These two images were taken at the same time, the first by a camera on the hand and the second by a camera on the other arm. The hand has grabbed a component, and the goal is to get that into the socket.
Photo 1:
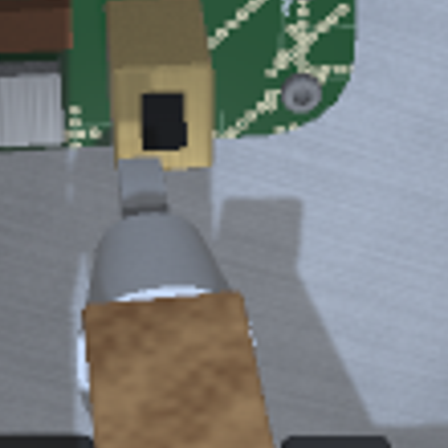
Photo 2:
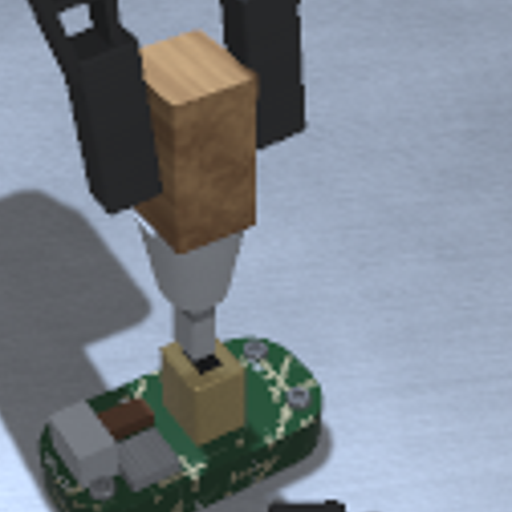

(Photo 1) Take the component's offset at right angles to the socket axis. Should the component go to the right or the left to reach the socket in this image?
The right
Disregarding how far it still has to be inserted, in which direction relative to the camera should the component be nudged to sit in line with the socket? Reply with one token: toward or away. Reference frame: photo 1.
toward
